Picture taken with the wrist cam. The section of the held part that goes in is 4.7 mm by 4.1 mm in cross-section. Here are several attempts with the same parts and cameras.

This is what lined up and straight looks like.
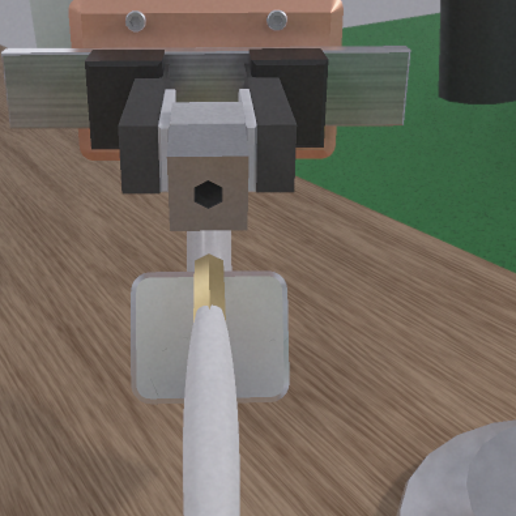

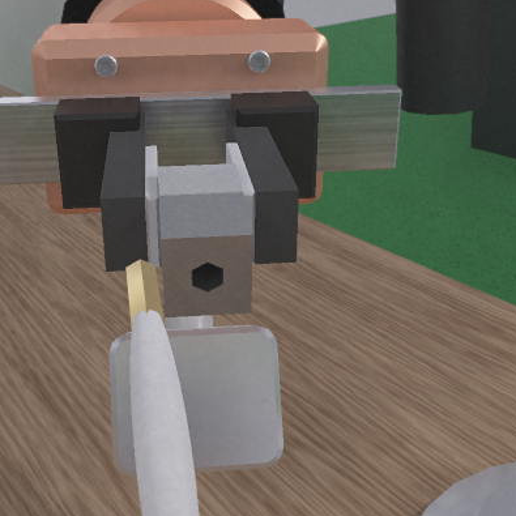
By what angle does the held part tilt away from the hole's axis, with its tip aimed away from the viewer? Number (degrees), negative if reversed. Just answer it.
0

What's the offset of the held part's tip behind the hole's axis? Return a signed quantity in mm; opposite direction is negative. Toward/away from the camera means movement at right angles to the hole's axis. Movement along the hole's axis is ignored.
-3
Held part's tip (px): (140, 272)
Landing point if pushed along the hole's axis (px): (140, 262)
